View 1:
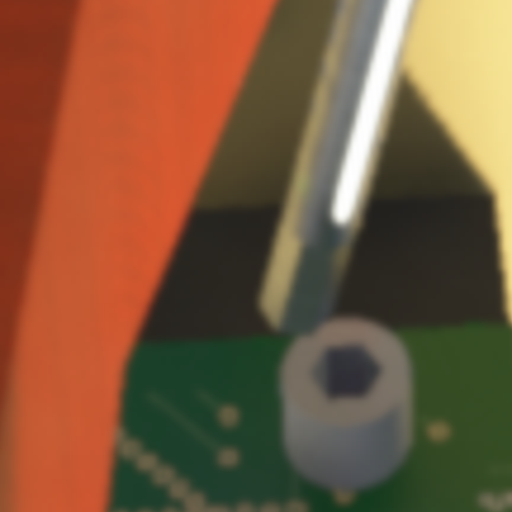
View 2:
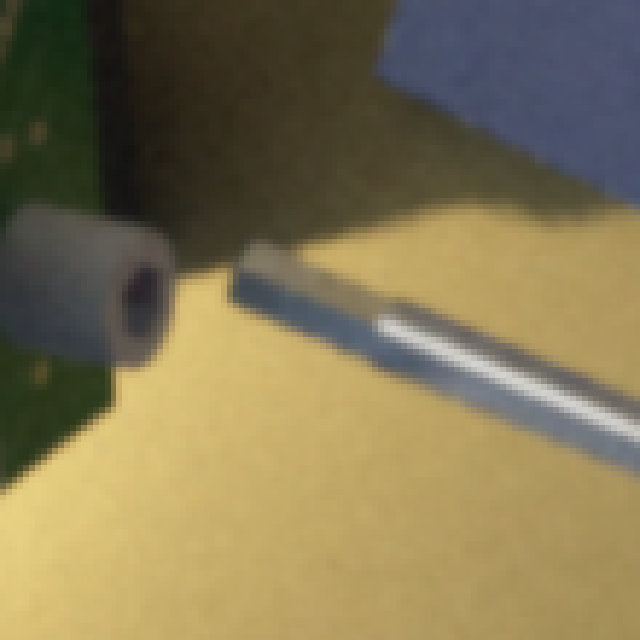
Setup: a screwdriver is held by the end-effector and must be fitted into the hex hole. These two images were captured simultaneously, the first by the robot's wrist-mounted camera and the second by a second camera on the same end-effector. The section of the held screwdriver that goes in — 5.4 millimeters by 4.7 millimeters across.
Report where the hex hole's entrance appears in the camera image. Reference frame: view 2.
[142, 300]

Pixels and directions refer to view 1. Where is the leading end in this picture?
[295, 312]

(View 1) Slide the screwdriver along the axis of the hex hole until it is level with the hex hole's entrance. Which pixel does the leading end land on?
[297, 373]

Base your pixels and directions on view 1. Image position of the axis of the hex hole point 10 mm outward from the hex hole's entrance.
[343, 282]

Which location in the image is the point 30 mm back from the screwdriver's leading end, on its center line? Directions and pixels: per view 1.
[374, 22]

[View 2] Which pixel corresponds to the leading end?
[242, 272]

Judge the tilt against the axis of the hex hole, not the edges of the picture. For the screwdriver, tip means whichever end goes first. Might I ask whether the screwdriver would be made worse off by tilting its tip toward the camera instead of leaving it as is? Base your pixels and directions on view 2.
Yes

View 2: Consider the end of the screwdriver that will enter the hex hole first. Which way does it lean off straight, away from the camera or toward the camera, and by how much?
Toward the camera, 5°

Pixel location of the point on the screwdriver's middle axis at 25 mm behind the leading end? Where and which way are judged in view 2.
[593, 420]

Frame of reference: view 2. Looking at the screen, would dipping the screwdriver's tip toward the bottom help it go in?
Yes

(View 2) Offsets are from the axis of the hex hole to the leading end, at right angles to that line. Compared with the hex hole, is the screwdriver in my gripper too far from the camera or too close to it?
It's too close to the camera.

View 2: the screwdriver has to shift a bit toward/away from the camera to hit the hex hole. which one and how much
away, 1.6 mm

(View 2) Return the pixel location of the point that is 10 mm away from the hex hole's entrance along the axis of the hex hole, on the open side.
[288, 333]

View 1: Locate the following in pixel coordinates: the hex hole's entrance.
[346, 371]

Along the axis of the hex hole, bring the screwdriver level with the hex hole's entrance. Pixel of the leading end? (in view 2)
[139, 249]

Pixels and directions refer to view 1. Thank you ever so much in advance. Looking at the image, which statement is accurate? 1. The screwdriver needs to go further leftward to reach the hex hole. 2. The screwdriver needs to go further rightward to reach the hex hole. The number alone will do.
2
